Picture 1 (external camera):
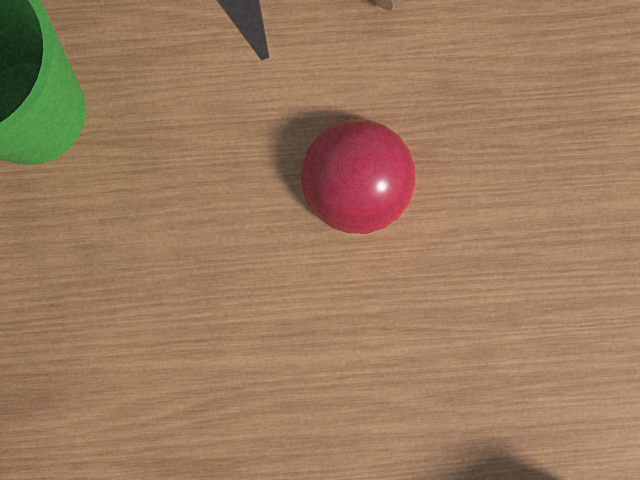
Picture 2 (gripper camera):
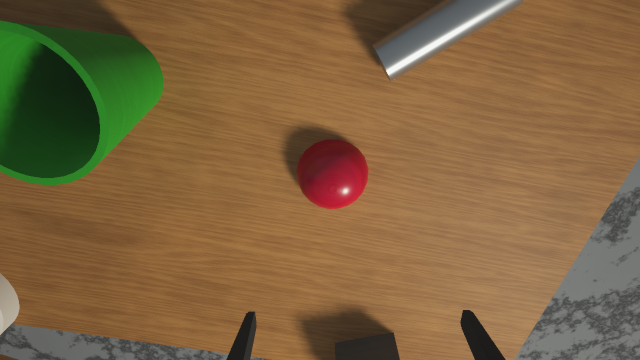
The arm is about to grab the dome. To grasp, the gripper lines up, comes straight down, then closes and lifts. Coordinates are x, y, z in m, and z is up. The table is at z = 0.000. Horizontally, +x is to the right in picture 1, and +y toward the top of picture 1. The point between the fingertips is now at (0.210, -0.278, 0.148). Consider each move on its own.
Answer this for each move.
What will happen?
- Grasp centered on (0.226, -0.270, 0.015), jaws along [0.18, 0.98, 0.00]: A finger hits the dome on the way in.
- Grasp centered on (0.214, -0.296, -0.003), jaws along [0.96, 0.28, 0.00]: A finger hits the table on the way in.
